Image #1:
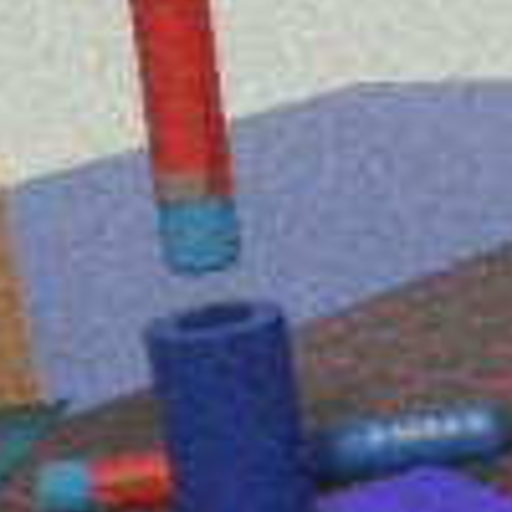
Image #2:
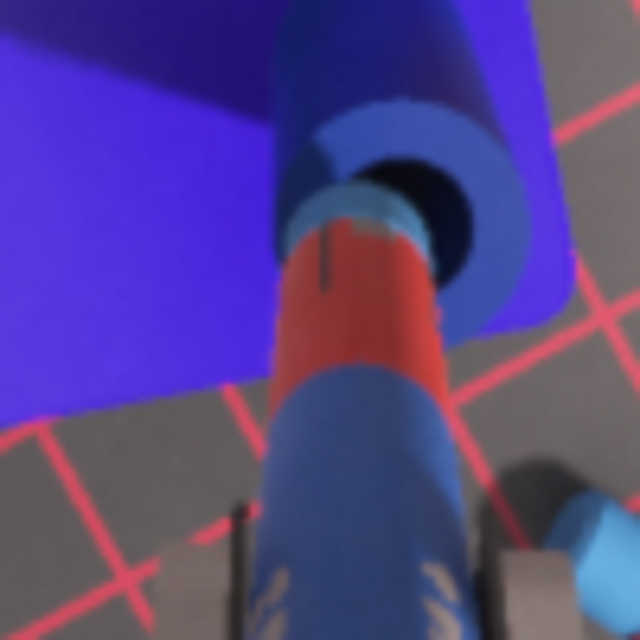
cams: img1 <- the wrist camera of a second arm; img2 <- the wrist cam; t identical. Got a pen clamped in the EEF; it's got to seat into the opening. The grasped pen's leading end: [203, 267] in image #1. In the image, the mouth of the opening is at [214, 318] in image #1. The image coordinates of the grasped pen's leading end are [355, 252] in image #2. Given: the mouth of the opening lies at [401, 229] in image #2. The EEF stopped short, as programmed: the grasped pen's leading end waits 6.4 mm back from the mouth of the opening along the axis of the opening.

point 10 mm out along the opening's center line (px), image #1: [202, 248]
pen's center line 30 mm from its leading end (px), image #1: [175, 49]
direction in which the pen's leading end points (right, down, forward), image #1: [0.11, 0.96, 0.24]
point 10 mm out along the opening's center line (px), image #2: [408, 274]
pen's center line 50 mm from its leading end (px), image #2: [360, 531]
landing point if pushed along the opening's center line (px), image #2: [353, 224]
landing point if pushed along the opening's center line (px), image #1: [211, 312]
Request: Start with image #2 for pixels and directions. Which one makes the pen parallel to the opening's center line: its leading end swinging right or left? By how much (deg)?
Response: left, 1 degree
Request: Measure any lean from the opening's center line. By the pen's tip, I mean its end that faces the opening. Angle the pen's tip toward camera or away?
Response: toward
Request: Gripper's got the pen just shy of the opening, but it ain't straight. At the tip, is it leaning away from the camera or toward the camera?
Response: Away
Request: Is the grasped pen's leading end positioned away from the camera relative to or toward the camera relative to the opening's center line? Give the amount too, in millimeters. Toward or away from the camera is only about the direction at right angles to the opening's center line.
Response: toward, 0.9 mm
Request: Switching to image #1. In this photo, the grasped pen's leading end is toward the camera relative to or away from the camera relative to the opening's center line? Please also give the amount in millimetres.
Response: away, 3.7 mm
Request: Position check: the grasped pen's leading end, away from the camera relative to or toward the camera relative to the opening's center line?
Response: away
